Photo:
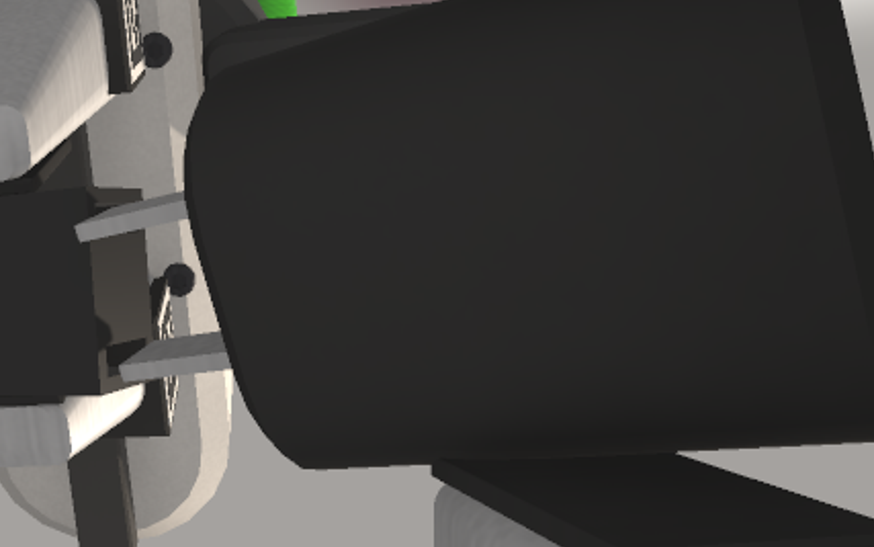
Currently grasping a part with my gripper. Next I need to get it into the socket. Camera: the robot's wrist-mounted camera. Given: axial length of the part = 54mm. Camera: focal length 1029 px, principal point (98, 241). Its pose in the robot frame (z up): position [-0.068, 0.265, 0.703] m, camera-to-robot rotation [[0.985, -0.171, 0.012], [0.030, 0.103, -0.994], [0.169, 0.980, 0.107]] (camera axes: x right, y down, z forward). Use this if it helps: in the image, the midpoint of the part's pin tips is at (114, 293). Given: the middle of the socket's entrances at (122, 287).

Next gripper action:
Tilt the part's rear end 6° down in the image and 5° away from the camera, pivoting on its tip. Roll it 14° clockwise, as seen from its rear end. Shift the part 0.5 mm up in the image and 3.4 mm away from the camera. Then guide it straight in.

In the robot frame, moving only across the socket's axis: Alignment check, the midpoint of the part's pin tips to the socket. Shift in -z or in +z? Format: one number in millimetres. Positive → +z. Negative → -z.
0.1

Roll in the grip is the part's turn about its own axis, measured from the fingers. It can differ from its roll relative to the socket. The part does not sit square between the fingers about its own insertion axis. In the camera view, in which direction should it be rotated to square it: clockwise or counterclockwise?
Clockwise

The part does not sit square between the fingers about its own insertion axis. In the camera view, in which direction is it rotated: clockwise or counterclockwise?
Counterclockwise

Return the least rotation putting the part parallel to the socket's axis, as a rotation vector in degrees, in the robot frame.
[4, -6, -4]

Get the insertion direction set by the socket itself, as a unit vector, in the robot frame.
[-0.85, -0.53, -0.02]

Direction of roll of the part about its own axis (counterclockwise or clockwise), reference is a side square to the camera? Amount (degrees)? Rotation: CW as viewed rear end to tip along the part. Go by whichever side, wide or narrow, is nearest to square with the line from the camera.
12° counterclockwise
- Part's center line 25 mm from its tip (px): (387, 244)
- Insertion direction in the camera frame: [-0.86, 0.07, 0.51]
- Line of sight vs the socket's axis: 61°
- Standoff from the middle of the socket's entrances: 1.1 mm
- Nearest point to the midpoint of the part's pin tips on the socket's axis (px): (133, 286)
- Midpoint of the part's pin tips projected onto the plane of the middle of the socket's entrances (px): (104, 294)
